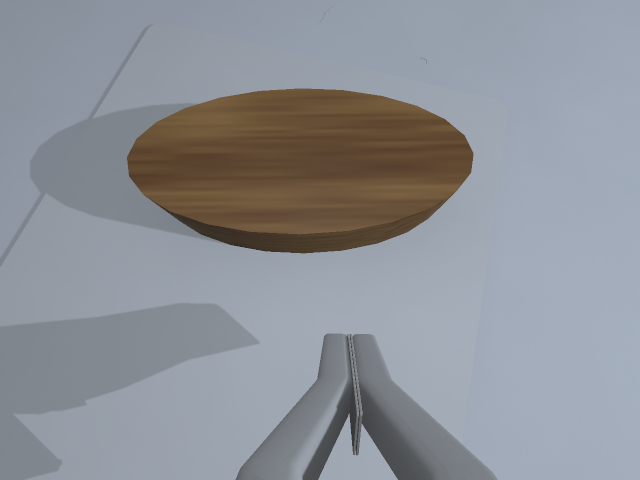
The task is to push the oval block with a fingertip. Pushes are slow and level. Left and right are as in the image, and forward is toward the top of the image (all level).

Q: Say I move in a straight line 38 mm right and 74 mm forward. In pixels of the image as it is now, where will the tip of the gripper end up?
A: [433, 166]

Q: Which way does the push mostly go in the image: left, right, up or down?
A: up

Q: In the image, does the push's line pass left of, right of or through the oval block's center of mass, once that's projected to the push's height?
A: Right of it

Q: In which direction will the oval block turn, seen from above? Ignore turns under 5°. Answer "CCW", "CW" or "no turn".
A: CCW
